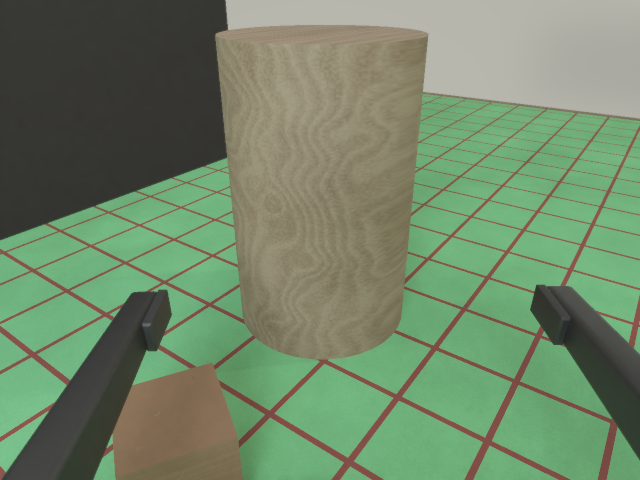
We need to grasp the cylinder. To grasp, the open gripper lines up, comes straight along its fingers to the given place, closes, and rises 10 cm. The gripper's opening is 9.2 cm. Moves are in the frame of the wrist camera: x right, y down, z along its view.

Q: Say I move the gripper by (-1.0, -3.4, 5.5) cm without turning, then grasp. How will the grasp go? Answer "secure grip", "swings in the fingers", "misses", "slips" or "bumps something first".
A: secure grip
